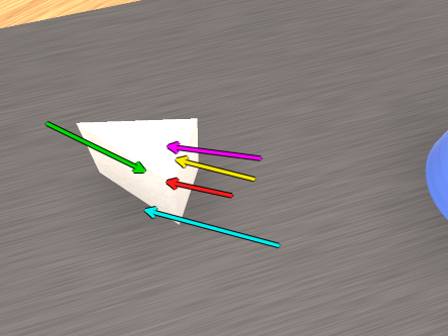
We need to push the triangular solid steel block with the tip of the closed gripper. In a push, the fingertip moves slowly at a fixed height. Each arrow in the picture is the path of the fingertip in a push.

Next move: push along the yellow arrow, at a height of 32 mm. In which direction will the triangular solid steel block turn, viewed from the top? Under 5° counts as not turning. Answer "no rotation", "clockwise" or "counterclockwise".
no rotation
